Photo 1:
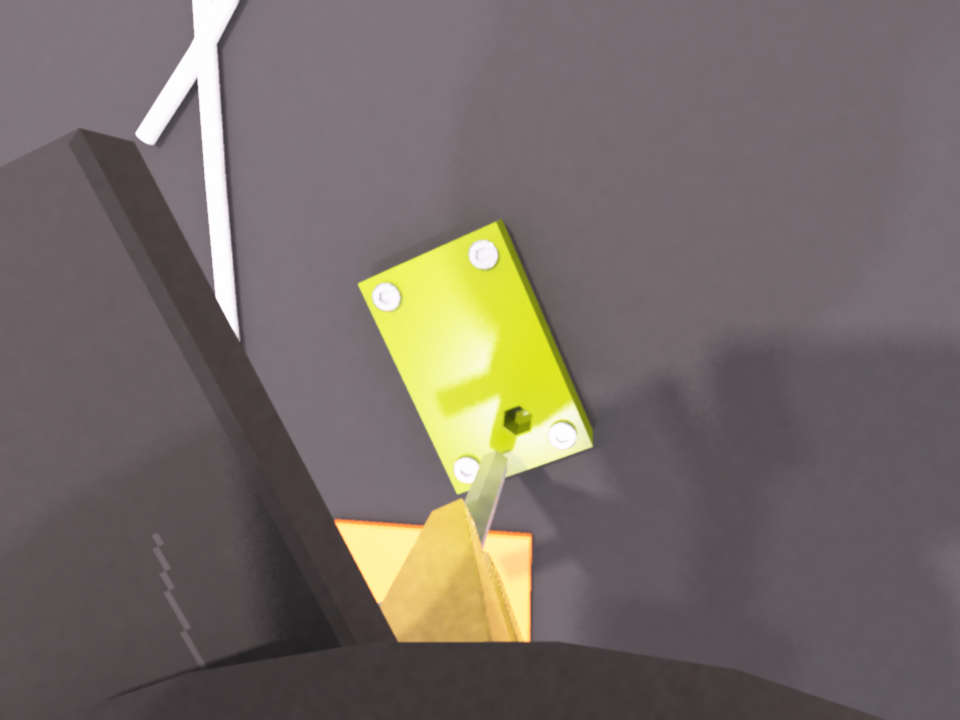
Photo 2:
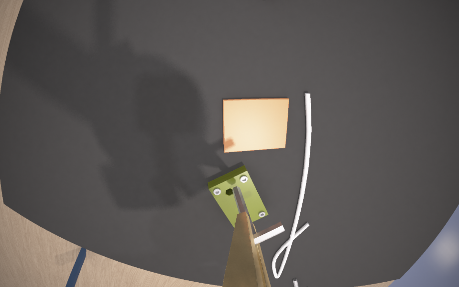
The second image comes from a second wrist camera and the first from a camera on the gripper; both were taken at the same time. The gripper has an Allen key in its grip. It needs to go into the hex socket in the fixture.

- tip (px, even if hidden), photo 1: (495, 462)
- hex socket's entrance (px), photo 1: (517, 421)
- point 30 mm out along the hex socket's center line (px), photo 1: (500, 470)
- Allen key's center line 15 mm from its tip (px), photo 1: (485, 489)
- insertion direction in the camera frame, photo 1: [0.16, -0.25, 0.95]
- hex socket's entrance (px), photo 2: (229, 192)
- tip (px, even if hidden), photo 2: (236, 189)
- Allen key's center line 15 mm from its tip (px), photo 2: (239, 199)
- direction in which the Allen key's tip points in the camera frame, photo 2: [-0.15, -0.37, 0.92]
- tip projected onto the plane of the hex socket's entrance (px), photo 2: (234, 184)
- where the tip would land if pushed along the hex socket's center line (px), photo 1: (499, 450)

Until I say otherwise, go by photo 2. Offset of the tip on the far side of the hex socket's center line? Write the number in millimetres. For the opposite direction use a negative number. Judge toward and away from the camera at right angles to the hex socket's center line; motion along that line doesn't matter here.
-6.7

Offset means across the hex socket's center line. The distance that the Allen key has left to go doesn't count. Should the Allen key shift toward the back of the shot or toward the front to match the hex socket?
Toward the back

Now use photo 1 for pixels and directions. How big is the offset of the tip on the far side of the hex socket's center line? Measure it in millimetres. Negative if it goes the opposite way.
8.7

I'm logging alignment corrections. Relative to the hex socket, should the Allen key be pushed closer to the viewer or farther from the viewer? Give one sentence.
It should be pushed closer to the viewer.
